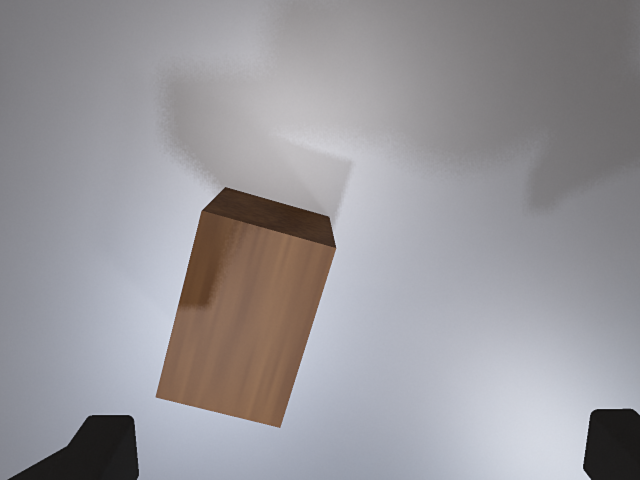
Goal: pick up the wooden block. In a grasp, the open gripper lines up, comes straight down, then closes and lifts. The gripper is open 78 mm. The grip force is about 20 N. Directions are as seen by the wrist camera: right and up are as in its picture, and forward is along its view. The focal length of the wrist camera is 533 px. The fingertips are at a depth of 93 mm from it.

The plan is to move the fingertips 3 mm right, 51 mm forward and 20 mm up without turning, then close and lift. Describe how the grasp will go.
A finger hits the wooden block on the way in.

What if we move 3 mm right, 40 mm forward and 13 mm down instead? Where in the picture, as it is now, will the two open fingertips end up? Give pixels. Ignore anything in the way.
(204, 438) and (518, 434)
